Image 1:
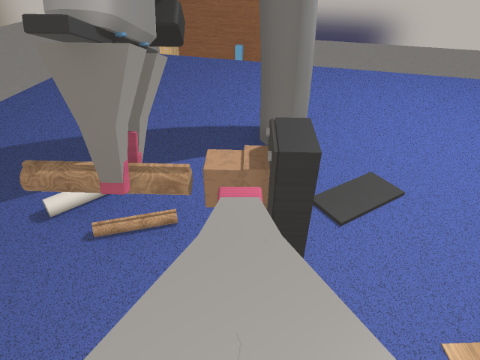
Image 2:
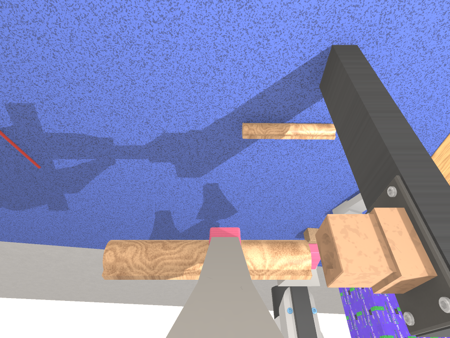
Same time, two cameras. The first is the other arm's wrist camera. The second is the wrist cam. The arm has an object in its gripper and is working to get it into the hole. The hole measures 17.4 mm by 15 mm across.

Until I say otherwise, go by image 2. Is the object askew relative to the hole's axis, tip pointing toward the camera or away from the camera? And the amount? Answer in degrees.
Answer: 0°
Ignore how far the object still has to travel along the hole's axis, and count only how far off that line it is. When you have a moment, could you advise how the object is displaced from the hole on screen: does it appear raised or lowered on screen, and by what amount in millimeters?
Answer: Lowered, 2.5 mm
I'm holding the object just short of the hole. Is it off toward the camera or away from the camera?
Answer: It's off away from the camera.
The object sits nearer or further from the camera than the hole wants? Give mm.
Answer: Further, 4.3 mm.
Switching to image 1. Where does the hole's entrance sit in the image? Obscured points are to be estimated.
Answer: (206, 178)
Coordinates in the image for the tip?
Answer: (190, 181)
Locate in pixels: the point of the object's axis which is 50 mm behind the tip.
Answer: (99, 179)
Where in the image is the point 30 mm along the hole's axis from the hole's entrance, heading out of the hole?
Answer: (152, 176)
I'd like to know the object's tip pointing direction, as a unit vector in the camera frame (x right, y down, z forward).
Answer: [1.00, 0.02, -0.02]
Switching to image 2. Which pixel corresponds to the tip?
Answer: (306, 256)
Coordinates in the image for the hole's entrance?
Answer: (326, 250)
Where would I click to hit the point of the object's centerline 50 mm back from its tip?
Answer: (196, 256)
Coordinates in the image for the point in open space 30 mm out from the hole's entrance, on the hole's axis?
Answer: (259, 250)
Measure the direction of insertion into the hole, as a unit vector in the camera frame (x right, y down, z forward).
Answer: [1.00, 0.00, 0.00]
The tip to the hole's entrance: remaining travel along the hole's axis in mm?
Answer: 8.1 mm
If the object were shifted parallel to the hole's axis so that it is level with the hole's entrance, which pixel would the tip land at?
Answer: (324, 256)
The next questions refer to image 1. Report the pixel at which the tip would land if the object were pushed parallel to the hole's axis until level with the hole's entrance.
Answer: (205, 182)
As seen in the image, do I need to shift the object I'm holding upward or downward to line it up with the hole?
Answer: upward
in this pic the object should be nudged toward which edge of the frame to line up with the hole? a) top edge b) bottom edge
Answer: a
